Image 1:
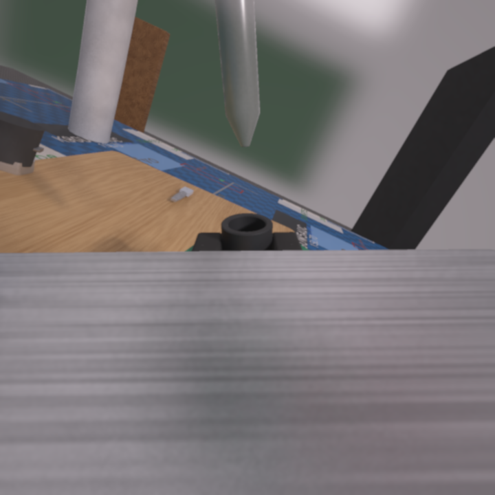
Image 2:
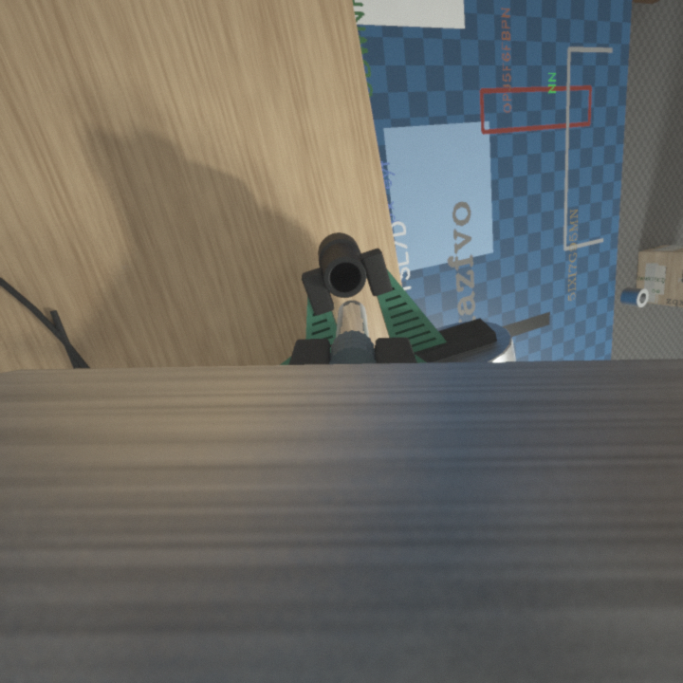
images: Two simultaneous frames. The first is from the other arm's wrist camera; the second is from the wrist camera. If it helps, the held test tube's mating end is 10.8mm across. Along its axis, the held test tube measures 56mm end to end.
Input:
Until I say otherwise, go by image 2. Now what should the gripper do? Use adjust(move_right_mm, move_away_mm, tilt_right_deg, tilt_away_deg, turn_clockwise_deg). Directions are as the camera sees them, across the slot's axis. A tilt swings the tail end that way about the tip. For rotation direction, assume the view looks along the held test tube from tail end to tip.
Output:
adjust(0.2, -2.1, 4, 5, 0)
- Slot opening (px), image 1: (246,222)
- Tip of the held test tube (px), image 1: (245,146)
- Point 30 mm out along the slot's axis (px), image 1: (246,140)
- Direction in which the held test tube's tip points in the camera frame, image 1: [0.07, 0.91, 0.42]
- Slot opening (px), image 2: (345,278)
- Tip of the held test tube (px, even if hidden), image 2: (351,305)
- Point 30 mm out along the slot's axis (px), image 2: (351,302)
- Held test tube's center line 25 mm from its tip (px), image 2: (352,328)
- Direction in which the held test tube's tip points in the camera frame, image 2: [0.01, -0.40, 0.92]
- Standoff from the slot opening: 28 mm
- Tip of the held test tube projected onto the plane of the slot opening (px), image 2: (345,282)
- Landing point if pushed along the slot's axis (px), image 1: (246,225)
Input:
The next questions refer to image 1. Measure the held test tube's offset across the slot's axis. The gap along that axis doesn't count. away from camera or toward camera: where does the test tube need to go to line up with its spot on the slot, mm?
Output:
away from camera, 2 mm
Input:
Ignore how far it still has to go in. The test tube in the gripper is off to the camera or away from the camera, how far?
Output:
To the camera, 2 mm.
